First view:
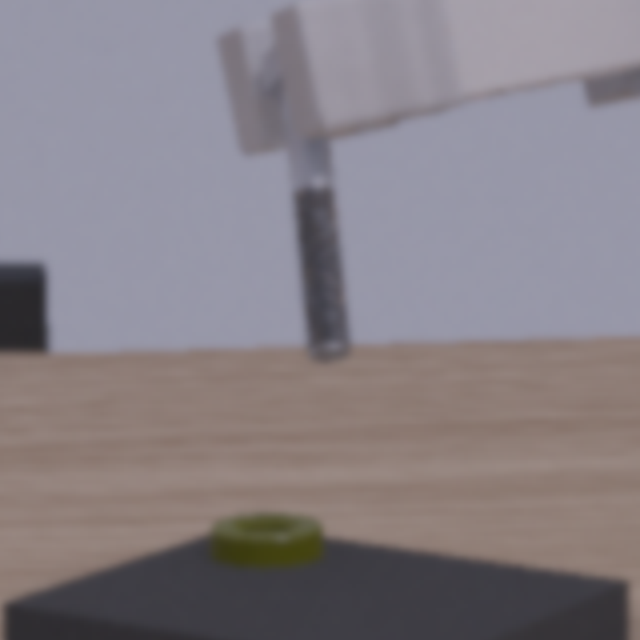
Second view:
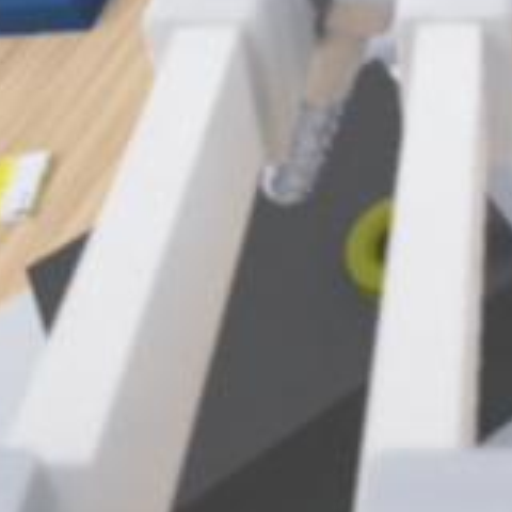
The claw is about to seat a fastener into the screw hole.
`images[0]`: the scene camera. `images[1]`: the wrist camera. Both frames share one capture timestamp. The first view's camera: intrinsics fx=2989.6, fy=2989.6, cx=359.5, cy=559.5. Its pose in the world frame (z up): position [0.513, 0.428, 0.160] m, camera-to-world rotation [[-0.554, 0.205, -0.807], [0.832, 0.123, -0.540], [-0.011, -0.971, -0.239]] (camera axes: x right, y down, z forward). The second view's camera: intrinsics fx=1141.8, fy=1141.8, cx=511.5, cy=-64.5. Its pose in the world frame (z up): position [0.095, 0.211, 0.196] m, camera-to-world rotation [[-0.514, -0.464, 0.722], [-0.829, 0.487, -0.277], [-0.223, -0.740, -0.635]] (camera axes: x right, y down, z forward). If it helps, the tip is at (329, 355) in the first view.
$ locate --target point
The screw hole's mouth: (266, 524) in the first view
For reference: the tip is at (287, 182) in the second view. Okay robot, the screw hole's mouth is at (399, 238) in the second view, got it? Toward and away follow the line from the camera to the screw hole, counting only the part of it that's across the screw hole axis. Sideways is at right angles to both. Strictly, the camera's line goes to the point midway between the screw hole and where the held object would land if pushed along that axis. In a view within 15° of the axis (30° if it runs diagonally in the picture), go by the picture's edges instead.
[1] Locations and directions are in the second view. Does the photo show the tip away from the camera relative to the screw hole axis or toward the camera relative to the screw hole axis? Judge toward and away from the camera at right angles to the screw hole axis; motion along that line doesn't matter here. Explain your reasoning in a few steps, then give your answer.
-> The second view: tip at (287, 182), screw hole at (399, 238)
The first view: tip at (329, 355), screw hole at (266, 524)
Let g be the gap along the axis, d the offset away from the second view's camera, and s the offset to the right in the second view
s ≈ -9.0 mm
In the second view it looks 12.3 mm out along the axis: 0.63 g + 0.78 d + 0.03 s = 12.3
In the first view it looks 22.0 mm out along the axis: 0.97 g - 0.18 d + 0.14 s = 22.0
Solving: g = 23.5 mm, d = -2.8 mm
Final answer: Toward

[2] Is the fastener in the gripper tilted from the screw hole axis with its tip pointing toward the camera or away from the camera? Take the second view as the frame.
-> Away

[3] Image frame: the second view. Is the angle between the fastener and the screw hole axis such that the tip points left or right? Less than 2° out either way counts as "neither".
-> Left

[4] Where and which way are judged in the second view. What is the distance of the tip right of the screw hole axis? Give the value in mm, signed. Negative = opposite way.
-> -9.0
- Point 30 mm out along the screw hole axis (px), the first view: (262, 302)
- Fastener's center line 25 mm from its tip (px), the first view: (312, 181)
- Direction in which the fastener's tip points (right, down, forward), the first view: [0.09, 0.95, -0.31]
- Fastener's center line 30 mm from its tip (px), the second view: (337, 44)
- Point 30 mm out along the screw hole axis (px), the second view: (327, 96)
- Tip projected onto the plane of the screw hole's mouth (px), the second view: (347, 287)
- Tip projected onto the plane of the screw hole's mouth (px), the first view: (332, 529)

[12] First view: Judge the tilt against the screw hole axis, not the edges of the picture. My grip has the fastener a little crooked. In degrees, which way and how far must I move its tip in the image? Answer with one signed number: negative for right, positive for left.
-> 4°

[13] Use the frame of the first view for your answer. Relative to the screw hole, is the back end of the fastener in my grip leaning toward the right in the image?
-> No

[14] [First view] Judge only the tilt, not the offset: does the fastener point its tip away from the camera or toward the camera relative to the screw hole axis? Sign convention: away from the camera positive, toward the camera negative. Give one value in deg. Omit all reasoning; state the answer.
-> -32

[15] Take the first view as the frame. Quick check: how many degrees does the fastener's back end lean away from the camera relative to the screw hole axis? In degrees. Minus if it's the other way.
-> 32
